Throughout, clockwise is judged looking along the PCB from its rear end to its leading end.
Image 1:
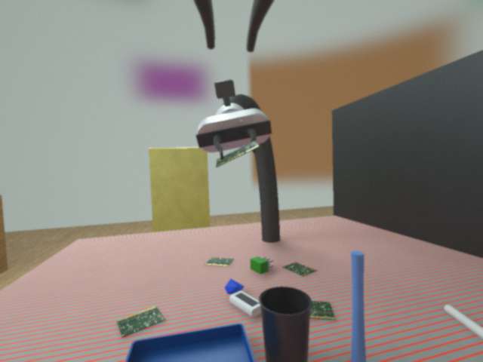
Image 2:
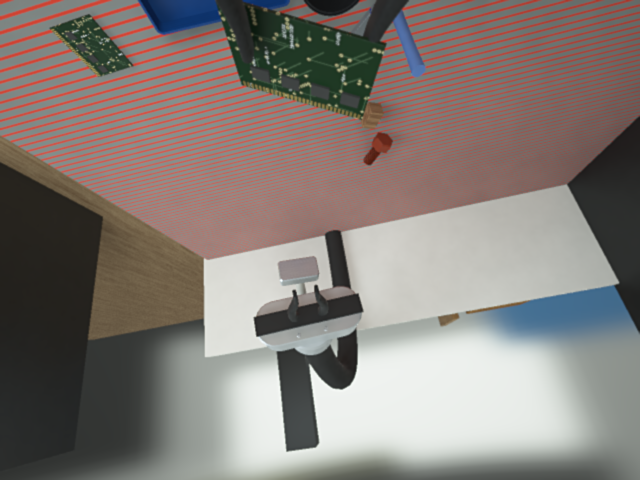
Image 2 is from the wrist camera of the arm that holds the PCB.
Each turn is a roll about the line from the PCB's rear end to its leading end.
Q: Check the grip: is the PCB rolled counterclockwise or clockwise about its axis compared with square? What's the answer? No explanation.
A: Clockwise
